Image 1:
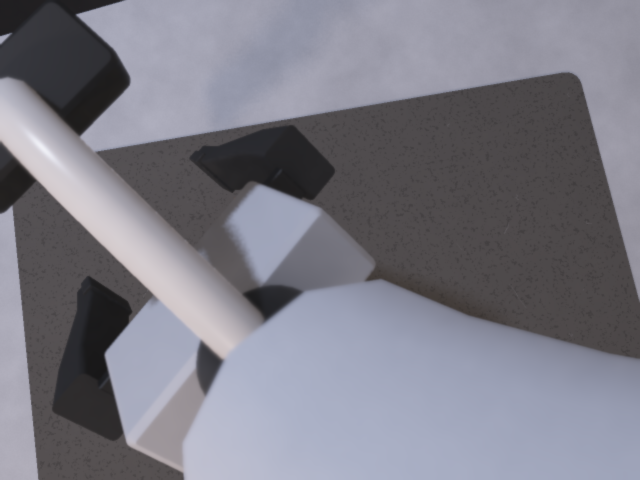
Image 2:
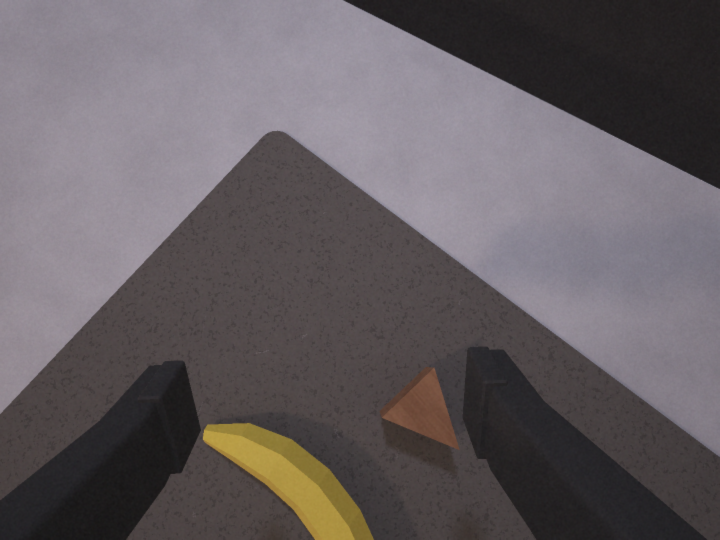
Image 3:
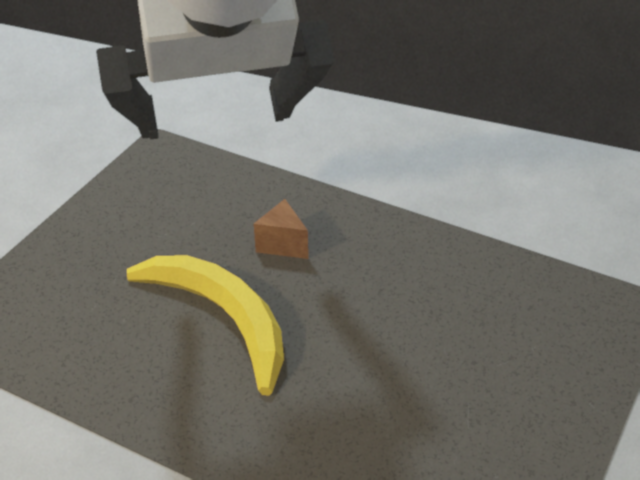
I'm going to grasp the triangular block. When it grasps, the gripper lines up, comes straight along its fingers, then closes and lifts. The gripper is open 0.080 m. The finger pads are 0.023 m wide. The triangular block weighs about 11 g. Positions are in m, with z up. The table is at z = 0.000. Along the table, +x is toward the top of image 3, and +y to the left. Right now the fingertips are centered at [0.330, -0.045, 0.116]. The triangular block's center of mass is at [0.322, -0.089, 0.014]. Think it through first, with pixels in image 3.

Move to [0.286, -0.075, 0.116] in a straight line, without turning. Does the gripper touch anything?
Path of the gripper's tip: [214, 112] to [254, 150]
Height above the table: 0.116 m to 0.116 m
Nothing is in the way.
Answer: No.
